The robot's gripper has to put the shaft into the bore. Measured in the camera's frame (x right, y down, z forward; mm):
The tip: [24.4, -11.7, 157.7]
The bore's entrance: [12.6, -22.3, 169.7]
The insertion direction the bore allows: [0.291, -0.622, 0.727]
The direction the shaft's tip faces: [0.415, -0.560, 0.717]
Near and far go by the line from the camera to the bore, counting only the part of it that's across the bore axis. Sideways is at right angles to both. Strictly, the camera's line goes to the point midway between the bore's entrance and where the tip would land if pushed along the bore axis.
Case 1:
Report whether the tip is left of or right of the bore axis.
Right
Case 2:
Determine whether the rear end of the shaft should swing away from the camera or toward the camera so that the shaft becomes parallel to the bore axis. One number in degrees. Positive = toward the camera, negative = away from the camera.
-1
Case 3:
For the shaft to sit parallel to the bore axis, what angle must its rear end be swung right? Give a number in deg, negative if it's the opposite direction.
8
